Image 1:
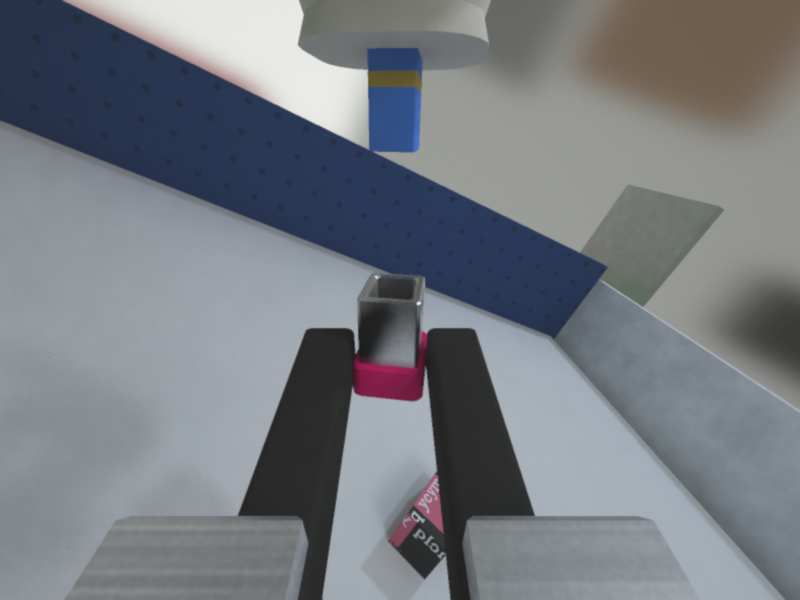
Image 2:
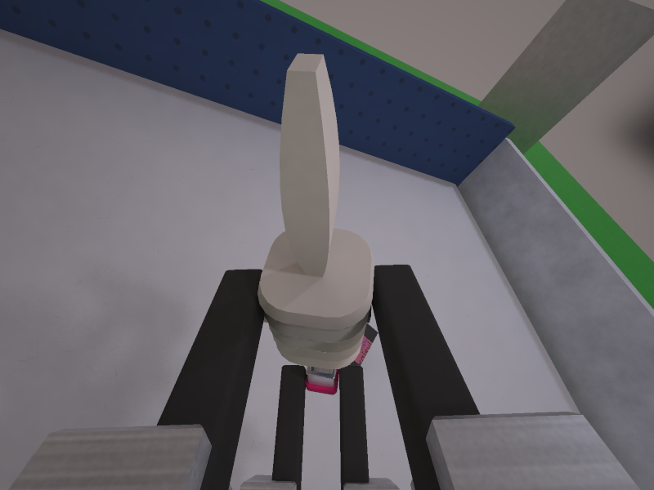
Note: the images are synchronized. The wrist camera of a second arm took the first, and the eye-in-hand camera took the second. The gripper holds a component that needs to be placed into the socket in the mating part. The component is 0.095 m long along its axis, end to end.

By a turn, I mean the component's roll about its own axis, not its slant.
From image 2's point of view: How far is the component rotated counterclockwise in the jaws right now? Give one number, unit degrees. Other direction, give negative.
-11

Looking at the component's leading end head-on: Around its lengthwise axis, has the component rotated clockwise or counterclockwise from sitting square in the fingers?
counterclockwise

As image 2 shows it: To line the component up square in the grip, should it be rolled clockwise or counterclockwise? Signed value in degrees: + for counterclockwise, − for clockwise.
11

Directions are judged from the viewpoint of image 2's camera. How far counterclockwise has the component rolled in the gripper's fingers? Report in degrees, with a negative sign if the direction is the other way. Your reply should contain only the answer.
-11
